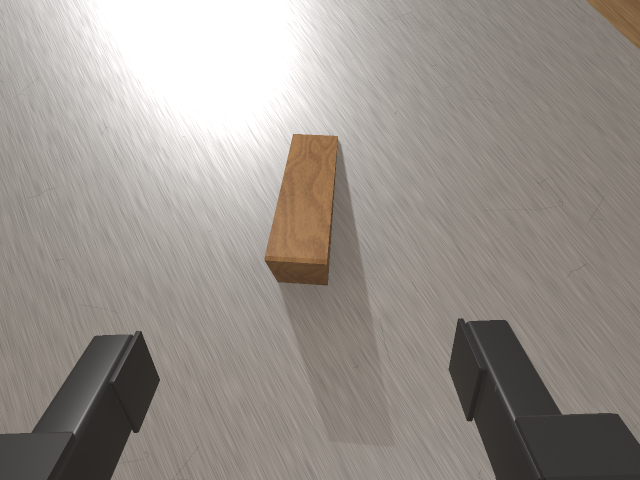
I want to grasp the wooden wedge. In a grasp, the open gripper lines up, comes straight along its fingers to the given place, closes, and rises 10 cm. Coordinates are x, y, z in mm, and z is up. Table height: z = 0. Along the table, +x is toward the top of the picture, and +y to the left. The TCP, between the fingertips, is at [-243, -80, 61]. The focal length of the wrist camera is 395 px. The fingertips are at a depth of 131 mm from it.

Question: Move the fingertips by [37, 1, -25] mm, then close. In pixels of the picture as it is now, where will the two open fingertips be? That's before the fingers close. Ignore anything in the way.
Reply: [187, 266] and [424, 256]

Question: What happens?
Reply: It's held firmly, and lifts cleanly.

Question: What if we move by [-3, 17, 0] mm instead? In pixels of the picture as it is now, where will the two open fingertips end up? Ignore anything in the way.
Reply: [99, 365] and [400, 354]

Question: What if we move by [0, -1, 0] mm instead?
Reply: [154, 355] and [455, 344]

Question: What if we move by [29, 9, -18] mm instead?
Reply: [158, 283] and [408, 273]

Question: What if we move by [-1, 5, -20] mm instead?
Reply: [160, 361] and [424, 351]
